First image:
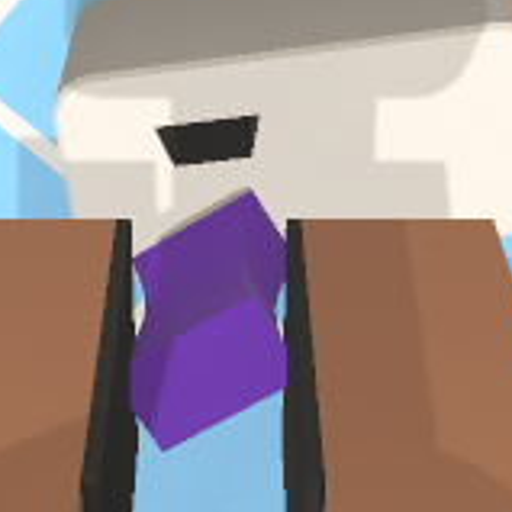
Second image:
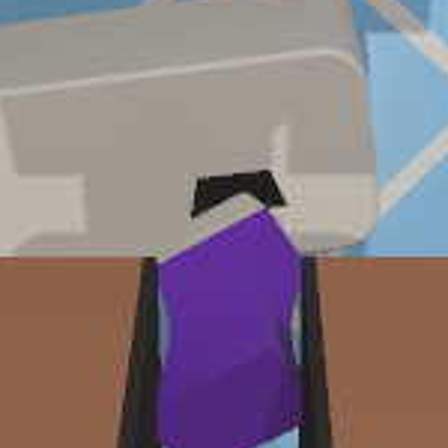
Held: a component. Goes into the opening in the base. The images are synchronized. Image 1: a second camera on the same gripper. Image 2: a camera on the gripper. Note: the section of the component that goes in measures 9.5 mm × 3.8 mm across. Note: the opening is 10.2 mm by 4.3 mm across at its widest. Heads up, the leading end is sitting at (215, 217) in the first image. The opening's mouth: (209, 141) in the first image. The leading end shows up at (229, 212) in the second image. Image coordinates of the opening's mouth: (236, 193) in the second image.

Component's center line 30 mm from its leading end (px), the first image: (207, 366)
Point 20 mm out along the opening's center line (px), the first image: (207, 237)
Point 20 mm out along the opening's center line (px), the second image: (234, 283)
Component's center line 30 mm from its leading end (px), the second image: (230, 404)
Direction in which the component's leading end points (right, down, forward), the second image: [0.01, -0.53, 0.85]
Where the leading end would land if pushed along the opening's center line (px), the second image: (230, 168)
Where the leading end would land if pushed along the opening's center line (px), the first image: (216, 167)
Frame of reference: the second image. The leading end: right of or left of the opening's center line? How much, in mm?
Left, 1 mm
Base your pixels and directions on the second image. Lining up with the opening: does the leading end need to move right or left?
Right
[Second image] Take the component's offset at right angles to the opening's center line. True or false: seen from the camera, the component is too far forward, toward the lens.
True
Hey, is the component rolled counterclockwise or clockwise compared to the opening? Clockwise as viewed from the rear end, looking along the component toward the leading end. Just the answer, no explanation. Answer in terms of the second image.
Counterclockwise
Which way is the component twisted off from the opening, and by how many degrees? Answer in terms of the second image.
Counterclockwise, 23.8°
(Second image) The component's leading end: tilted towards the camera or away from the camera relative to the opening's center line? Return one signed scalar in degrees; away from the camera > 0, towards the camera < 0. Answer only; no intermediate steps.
-5.2
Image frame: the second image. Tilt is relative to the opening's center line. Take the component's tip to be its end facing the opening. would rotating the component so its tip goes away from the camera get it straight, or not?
yes
